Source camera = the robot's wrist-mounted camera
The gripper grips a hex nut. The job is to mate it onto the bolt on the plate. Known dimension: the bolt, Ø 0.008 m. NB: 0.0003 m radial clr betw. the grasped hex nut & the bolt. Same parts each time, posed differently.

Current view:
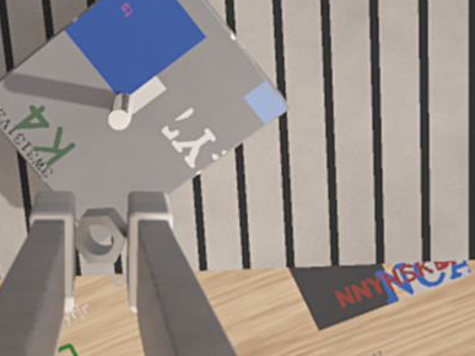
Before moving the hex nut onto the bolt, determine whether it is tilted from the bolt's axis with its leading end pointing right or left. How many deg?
right, 9.3 degrees

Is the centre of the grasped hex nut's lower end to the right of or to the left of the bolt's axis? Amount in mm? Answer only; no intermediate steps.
right, 5.0 mm
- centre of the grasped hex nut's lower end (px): (104, 230)

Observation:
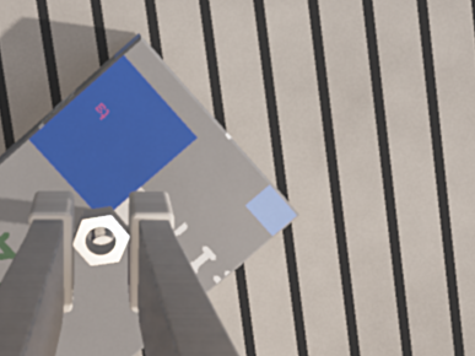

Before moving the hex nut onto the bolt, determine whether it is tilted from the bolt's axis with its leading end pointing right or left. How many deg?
left, 1.5 degrees

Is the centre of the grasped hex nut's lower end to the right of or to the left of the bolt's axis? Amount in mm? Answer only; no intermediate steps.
left, 1.1 mm
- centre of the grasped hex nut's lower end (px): (100, 229)

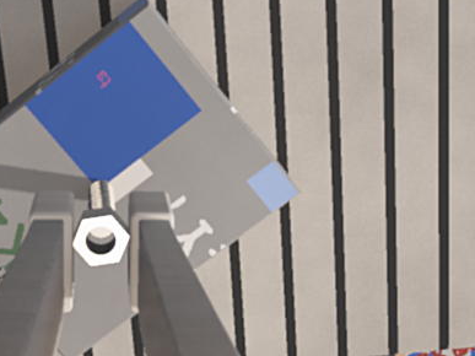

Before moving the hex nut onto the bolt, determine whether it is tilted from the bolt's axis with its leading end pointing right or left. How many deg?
0.0 degrees

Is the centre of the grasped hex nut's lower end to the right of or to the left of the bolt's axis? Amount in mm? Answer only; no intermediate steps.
0.0 mm
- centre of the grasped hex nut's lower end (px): (100, 229)

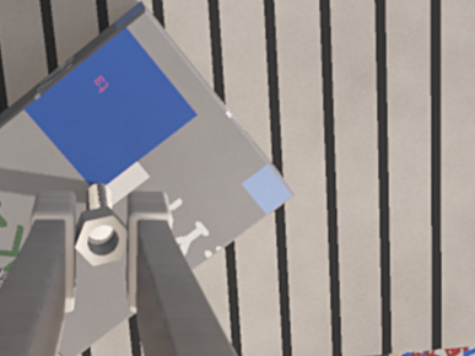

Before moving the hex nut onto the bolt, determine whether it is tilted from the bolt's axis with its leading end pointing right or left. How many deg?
left, 10.8 degrees
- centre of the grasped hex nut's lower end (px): (98, 229)

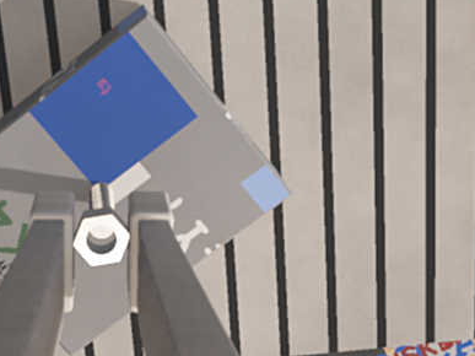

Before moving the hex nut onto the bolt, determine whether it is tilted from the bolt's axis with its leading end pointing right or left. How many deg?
left, 1.3 degrees

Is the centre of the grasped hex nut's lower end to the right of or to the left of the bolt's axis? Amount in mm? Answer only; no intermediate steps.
left, 0.1 mm
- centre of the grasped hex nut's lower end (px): (101, 230)

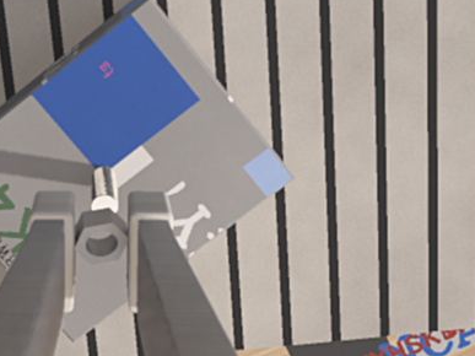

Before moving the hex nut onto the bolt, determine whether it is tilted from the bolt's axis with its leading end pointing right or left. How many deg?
left, 5.9 degrees

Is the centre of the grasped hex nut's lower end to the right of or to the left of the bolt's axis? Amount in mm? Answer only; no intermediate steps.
left, 1.4 mm
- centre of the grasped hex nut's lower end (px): (99, 226)

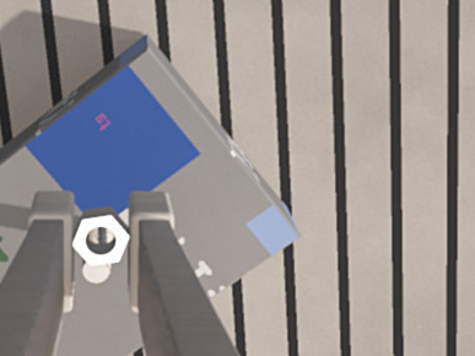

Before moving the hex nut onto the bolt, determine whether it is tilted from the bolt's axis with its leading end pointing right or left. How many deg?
left, 2.7 degrees

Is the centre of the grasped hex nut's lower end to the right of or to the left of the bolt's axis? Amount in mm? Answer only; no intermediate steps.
right, 0.1 mm
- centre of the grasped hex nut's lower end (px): (100, 229)
